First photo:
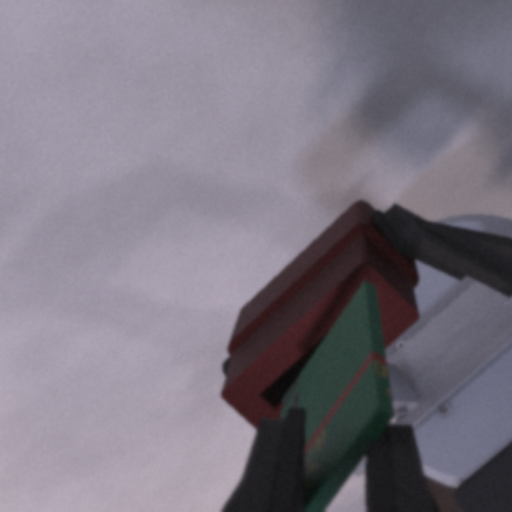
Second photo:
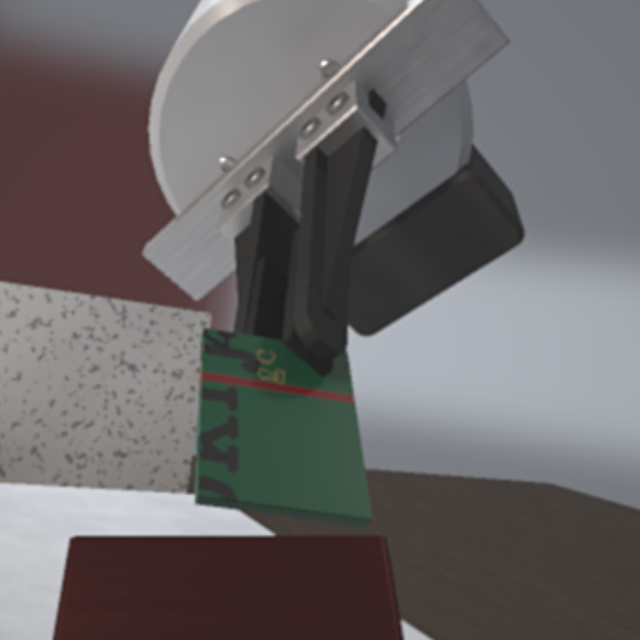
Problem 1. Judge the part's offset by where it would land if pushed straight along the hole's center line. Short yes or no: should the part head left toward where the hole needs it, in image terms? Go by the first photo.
Yes

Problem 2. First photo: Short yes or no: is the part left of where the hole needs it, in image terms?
No

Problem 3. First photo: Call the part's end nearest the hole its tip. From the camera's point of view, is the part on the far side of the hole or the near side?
The near side

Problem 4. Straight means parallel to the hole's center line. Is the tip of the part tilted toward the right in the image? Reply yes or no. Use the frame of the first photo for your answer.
no

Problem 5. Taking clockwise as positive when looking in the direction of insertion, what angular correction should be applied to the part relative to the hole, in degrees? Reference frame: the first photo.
13°

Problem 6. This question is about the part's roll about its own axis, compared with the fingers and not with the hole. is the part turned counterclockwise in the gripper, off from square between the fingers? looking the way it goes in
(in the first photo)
no

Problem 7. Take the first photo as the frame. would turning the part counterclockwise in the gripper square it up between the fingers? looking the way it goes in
yes

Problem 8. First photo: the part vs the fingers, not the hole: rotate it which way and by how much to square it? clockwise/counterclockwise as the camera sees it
counterclockwise, 31°
